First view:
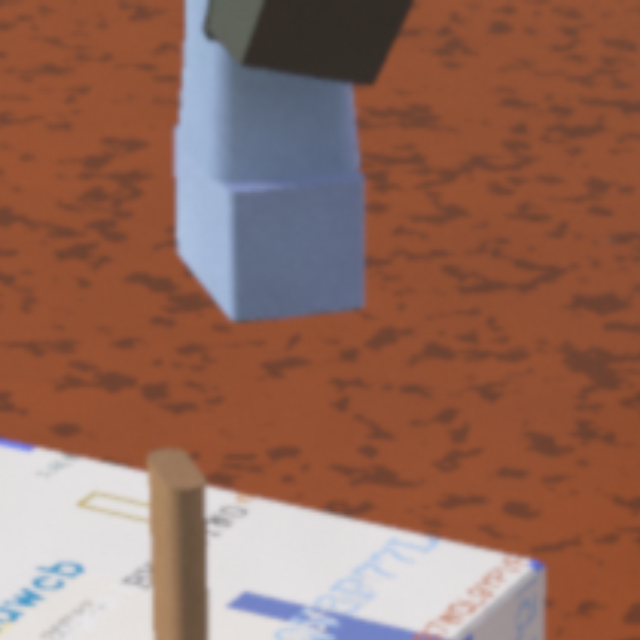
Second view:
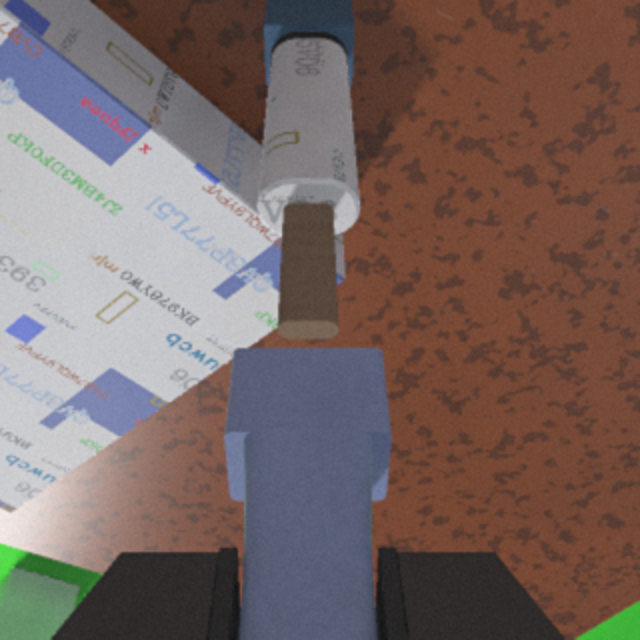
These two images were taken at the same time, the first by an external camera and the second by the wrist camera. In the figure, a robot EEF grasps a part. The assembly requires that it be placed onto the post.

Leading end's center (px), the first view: x=270, y=281
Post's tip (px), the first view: x=176, y=468
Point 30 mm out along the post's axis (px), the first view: x=165, y=71
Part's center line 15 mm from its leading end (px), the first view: x=267, y=80
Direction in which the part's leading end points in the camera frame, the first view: [-0.05, 0.87, 0.50]
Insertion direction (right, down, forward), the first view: [-0.05, 0.87, 0.49]
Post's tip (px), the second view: x=307, y=330
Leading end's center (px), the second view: x=307, y=380
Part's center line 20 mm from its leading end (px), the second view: x=307, y=585
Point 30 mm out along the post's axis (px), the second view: x=306, y=585
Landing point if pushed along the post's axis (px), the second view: x=308, y=284
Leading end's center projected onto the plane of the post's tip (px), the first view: x=272, y=457
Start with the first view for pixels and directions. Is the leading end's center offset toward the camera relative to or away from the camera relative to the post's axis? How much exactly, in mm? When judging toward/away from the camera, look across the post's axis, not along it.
Away, 2.0 mm
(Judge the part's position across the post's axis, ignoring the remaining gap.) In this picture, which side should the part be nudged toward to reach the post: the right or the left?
It should be nudged toward the left.
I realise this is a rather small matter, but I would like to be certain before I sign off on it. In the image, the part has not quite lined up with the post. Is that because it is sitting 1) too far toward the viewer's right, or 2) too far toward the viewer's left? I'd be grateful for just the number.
1
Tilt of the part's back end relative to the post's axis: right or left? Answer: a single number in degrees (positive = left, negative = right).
0
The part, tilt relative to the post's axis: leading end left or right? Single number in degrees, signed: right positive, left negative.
0
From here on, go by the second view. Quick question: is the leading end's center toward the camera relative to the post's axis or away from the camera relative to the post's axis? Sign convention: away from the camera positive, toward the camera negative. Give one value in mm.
-7.3
